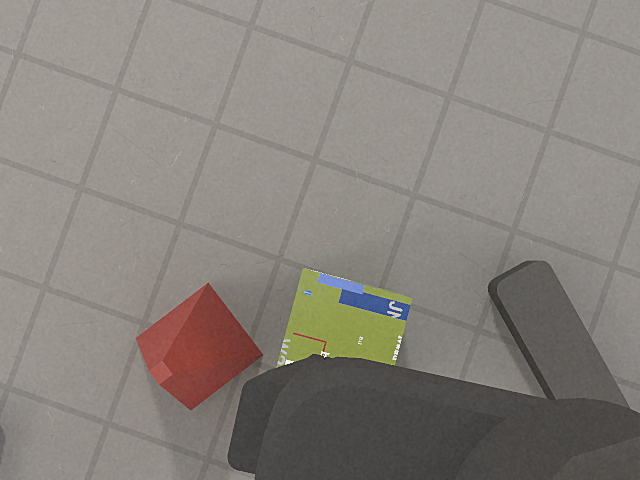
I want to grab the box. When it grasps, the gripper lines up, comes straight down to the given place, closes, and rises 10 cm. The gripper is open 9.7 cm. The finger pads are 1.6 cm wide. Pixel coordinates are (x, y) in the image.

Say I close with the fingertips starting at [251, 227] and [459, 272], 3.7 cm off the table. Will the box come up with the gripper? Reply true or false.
false
